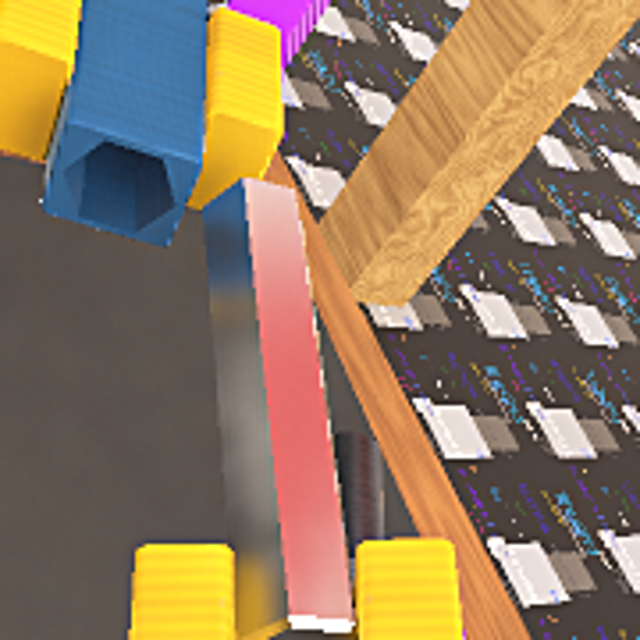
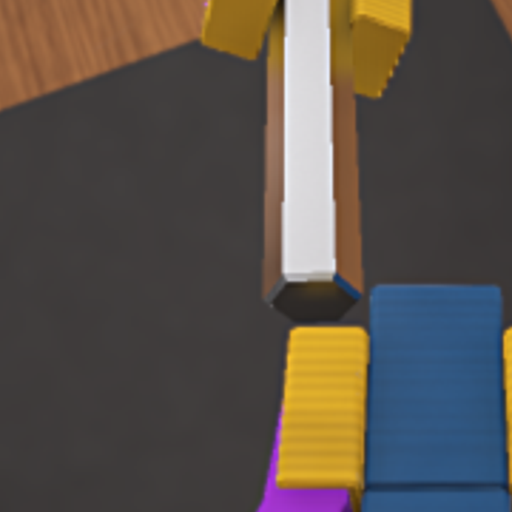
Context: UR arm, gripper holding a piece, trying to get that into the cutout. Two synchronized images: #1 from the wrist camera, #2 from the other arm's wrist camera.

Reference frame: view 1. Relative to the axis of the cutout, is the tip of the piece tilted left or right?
Left
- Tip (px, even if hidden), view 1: (253, 214)
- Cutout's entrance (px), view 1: (120, 188)
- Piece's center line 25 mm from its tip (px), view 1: (270, 368)
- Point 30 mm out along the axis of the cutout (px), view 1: (104, 378)
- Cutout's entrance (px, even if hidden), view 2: (435, 316)
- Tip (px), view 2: (313, 302)
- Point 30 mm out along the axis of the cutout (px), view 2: (435, 151)
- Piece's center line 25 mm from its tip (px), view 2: (311, 158)
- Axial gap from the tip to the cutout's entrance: 0.6 mm
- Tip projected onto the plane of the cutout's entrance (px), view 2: (312, 305)
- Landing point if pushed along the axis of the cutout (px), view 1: (253, 211)
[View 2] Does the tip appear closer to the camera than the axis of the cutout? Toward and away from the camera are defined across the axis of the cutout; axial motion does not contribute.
Yes
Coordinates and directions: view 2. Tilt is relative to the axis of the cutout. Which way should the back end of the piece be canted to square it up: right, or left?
It should be canted right.
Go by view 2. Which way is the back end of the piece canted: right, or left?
It's canted left.
